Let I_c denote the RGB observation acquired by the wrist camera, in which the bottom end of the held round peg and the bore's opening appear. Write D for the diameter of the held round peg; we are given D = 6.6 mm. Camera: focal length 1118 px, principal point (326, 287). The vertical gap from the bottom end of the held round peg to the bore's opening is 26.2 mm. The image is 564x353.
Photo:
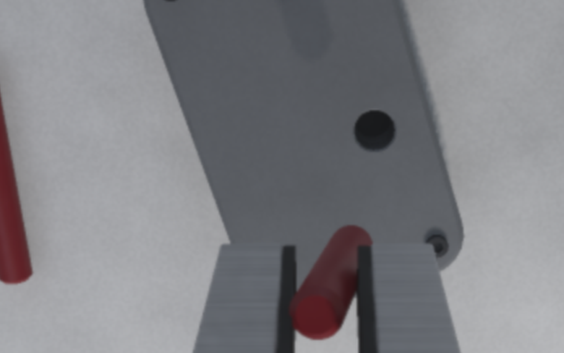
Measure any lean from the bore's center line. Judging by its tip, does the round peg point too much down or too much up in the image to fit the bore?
down

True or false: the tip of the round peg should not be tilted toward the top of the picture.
False

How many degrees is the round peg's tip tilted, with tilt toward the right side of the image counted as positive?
7.0°

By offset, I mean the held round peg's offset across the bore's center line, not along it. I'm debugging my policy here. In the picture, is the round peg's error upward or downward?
Downward

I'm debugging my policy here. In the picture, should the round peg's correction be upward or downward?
Upward
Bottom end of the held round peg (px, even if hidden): (352, 245)
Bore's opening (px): (374, 130)
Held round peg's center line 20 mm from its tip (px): (337, 273)
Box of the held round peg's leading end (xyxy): [336, 230, 367, 260]
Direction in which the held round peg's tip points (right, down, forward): [0.12, -0.23, 0.97]
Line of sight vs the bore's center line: 12.3°
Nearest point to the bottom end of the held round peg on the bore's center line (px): (381, 167)
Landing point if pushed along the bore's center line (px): (348, 199)
